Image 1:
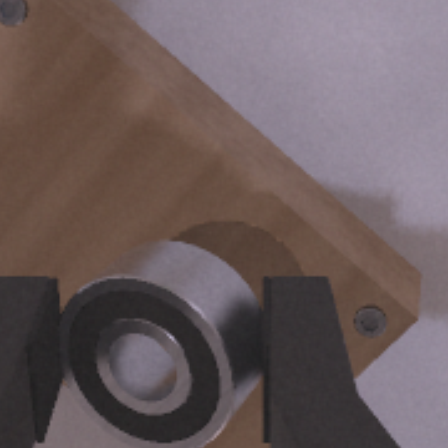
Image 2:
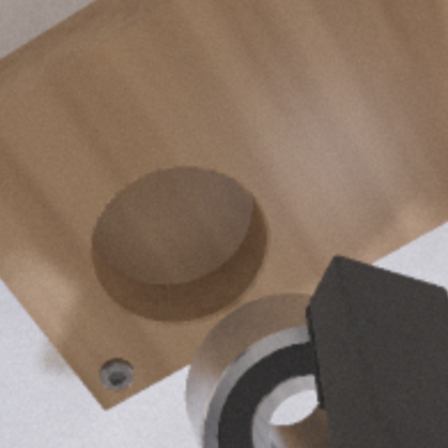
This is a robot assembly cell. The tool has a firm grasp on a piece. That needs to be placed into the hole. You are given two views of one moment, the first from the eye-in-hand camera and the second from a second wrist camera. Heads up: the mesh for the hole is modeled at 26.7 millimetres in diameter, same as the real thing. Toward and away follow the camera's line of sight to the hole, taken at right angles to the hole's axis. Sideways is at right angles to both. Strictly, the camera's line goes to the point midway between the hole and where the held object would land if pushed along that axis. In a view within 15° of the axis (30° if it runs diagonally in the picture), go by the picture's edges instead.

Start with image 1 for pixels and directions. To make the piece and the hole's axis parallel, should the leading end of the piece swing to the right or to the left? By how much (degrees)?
left, 10.4 degrees

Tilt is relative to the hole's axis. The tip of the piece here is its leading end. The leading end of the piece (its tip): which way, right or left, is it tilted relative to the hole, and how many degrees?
Right, 10.4°

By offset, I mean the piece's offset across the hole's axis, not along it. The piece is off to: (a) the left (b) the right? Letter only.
a

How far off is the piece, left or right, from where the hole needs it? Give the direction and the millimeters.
4 mm left

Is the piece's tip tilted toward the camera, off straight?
Yes.

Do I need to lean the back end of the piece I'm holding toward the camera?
Yes.

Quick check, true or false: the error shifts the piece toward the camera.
True
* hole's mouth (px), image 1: x=228, y=297
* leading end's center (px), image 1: x=181, y=327
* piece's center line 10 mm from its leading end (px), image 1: x=148, y=362
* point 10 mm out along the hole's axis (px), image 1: x=216, y=322
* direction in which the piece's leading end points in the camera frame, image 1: [0.37, -0.35, 0.86]
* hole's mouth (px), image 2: x=179, y=248
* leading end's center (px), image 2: x=284, y=389
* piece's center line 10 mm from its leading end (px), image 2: x=305, y=423
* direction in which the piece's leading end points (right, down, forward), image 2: [-0.12, -0.23, 0.96]
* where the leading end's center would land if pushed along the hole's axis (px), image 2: x=239, y=261
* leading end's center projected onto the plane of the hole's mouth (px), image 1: x=225, y=243

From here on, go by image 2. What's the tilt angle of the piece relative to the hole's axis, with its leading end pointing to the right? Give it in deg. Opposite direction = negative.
-5.0

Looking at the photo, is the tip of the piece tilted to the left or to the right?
To the left.

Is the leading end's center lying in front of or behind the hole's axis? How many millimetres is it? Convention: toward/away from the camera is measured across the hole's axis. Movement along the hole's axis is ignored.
behind, 5 mm

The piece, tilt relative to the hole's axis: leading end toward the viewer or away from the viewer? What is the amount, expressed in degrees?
away, 12.0 degrees

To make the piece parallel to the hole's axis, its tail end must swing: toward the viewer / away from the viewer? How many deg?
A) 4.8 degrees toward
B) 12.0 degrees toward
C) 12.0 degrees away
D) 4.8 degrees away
C
